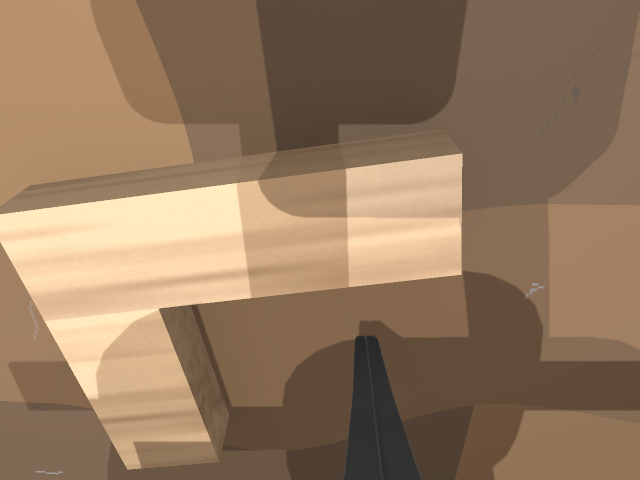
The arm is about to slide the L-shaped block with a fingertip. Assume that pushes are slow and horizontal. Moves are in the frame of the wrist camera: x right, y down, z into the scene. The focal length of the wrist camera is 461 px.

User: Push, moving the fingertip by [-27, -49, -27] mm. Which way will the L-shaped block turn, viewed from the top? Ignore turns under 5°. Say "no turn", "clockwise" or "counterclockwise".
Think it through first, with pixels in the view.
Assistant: The push goes from [365, 346] to [205, 66].
In the view, it goes mostly up.
The center of mass is at [201, 289].
The push's line passes right of the center of mass.
Pushing up, right of the center of mass, turns it counterclockwise.
Answer: counterclockwise
